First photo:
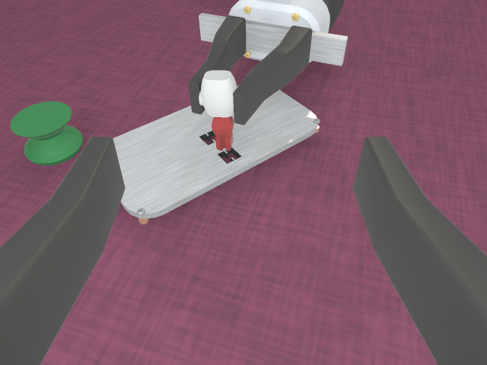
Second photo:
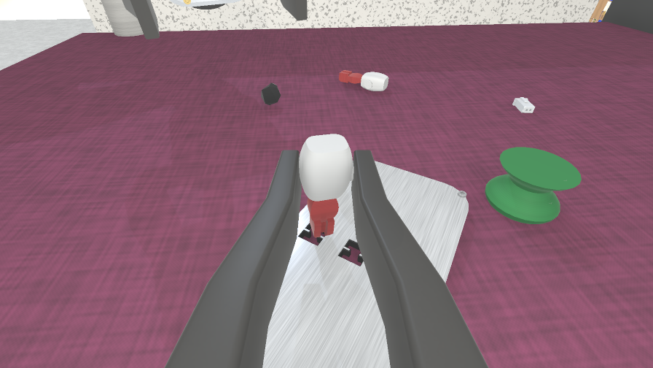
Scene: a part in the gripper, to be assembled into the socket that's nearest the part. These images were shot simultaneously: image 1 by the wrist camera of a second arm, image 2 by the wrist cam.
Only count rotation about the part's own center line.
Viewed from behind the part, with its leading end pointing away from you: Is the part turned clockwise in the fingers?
No
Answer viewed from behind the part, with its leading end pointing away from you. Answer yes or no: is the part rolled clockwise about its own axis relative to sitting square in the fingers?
No
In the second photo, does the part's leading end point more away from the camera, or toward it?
Away
